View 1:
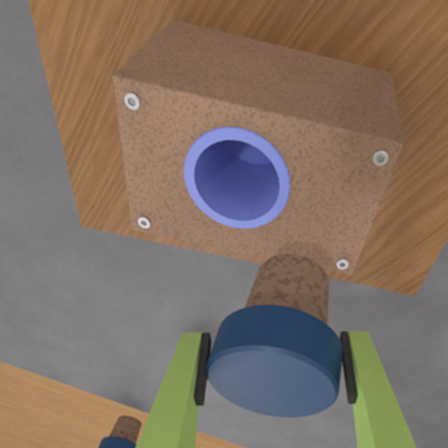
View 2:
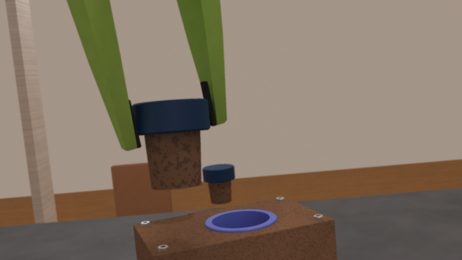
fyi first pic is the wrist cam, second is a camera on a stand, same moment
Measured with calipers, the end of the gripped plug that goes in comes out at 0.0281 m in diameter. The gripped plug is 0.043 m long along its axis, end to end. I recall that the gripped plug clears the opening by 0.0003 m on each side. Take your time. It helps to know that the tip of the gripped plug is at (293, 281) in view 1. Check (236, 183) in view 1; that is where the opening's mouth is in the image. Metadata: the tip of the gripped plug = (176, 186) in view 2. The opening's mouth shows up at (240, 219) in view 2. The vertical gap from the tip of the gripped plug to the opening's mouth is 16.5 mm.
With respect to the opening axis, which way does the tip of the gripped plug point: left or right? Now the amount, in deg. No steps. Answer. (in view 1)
2 degrees right
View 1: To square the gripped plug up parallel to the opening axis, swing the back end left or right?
Right
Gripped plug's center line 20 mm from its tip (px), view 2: (173, 147)
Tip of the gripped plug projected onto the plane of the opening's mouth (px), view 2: (180, 217)
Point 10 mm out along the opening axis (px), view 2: (238, 199)
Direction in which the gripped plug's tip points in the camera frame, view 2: [0.08, 1.00, 0.01]
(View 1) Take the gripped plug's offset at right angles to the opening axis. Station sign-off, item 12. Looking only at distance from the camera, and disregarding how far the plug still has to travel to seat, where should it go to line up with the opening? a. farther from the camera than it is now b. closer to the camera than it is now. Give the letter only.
b
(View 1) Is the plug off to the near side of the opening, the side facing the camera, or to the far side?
far
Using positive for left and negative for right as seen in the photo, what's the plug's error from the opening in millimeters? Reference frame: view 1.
-26.3 mm
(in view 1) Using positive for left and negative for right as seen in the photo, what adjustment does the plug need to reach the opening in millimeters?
+26.3 mm
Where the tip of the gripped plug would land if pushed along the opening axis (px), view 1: (297, 252)
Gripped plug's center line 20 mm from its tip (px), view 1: (284, 325)
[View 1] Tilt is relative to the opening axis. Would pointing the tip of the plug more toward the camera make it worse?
Yes
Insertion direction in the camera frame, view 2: [0.09, 0.99, 0.11]
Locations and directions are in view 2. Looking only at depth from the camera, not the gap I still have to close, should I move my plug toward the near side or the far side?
Toward the near side.
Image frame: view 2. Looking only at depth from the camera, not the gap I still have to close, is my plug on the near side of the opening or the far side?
It's on the far side.
